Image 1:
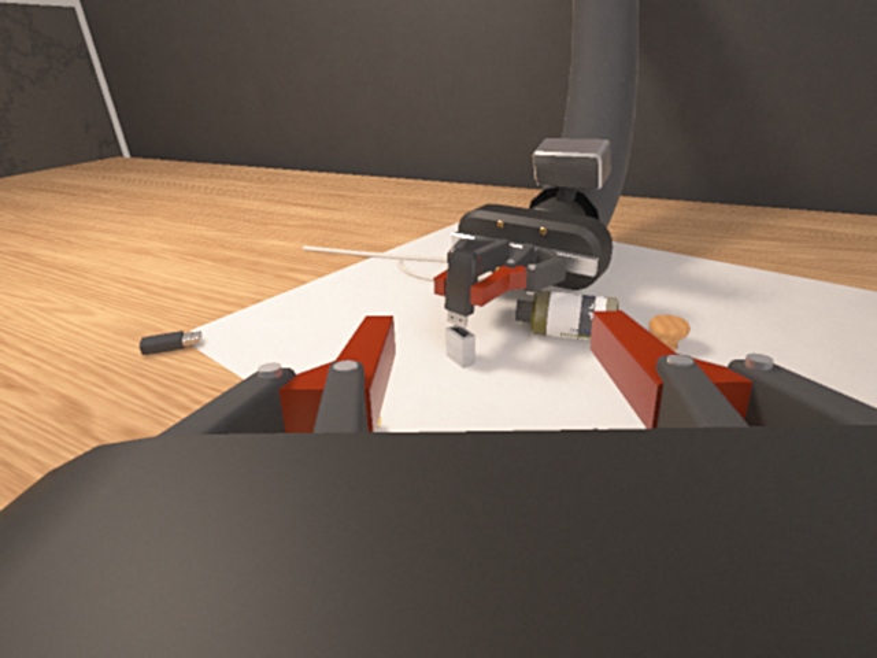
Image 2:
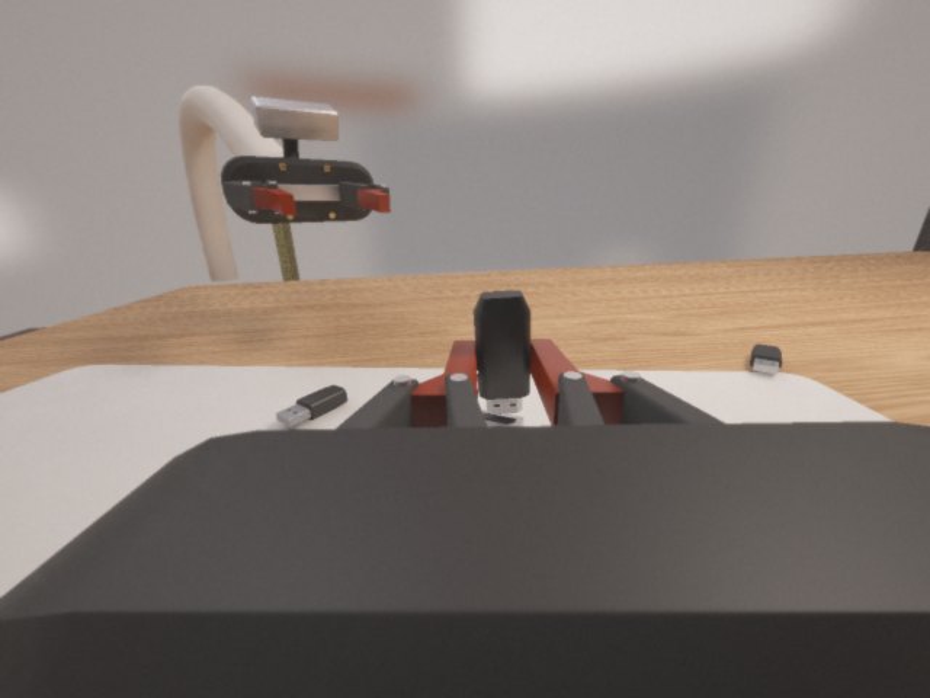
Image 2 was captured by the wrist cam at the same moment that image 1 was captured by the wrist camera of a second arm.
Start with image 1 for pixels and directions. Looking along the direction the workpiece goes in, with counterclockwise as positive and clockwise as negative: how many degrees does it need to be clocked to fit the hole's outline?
-22°
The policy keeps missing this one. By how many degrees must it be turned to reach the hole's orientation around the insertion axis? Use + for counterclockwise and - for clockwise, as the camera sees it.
-22°
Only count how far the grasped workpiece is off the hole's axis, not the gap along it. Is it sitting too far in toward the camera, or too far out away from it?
Too far out away from it
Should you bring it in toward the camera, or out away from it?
In toward the camera
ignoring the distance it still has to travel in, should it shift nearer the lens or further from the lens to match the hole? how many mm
nearer the lens, 2.6 mm
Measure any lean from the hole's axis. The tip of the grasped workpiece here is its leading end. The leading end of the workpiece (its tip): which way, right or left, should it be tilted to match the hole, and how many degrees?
Right, 6°
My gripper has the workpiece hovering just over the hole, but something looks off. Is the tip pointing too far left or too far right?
Too far left.
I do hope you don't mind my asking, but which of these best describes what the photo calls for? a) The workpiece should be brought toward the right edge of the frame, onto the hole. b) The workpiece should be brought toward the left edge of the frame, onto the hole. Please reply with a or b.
a
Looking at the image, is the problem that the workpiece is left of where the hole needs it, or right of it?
It's left of it.
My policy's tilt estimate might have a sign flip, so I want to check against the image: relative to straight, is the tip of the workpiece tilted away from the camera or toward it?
The tip is tilted toward the camera.
